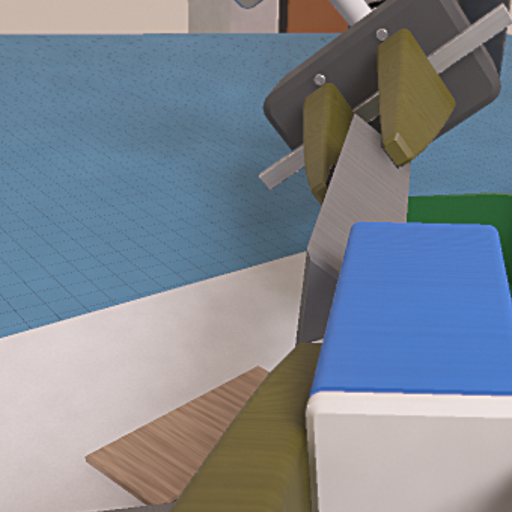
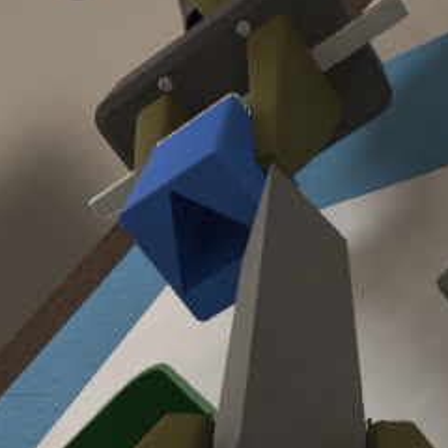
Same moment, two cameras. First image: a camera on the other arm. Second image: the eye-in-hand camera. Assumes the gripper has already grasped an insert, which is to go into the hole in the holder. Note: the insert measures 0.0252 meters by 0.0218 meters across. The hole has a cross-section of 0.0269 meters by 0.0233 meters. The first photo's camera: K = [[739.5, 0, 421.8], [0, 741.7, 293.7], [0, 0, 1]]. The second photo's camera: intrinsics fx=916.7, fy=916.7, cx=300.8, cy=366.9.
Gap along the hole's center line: 3.4 mm
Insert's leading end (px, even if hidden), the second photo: (287, 220)
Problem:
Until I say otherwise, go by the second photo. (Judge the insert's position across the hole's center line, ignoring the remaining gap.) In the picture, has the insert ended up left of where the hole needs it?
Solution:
No
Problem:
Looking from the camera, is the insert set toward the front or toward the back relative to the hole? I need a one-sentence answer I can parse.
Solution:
It is set toward the front.
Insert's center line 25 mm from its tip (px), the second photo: (284, 262)
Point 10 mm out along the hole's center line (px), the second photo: (204, 257)
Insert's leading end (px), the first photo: (333, 307)
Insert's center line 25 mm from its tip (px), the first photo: (344, 258)
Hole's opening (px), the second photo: (208, 241)
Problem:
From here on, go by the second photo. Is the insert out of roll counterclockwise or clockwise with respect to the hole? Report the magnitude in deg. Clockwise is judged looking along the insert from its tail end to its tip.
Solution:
21 degrees clockwise
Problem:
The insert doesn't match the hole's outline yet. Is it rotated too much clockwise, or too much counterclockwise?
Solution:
It's rotated too much clockwise.
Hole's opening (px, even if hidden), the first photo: (422, 297)
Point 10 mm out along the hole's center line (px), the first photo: (422, 275)
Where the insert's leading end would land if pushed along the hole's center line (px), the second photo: (287, 215)
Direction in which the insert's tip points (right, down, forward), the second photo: [0.01, -0.49, 0.87]
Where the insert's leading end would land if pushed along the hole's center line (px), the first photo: (331, 315)
